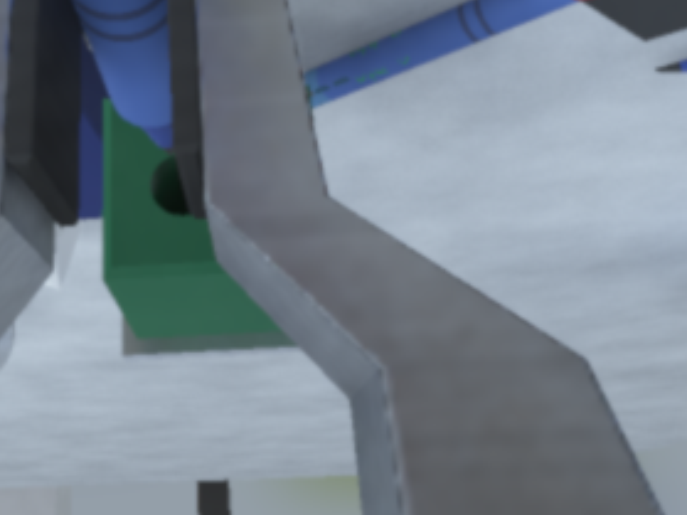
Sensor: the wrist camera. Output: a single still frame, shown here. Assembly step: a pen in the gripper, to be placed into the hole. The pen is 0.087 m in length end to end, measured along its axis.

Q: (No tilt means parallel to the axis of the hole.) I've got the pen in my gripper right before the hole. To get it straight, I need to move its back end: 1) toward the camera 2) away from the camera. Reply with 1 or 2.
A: 2

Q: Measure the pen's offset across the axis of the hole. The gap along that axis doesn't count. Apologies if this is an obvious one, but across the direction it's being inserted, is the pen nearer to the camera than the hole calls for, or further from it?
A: nearer
